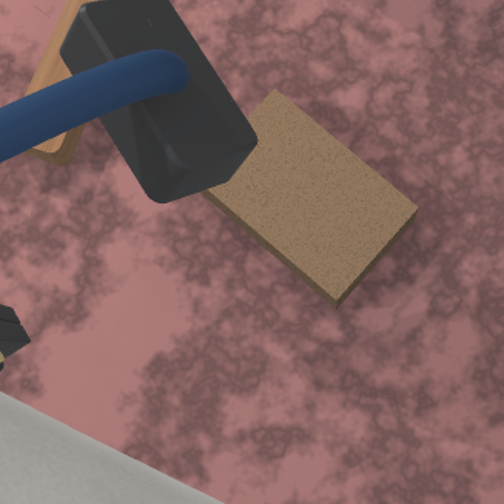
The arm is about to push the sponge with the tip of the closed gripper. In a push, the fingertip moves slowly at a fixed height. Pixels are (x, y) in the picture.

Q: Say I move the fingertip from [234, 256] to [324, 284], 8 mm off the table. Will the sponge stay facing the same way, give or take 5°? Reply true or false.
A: false
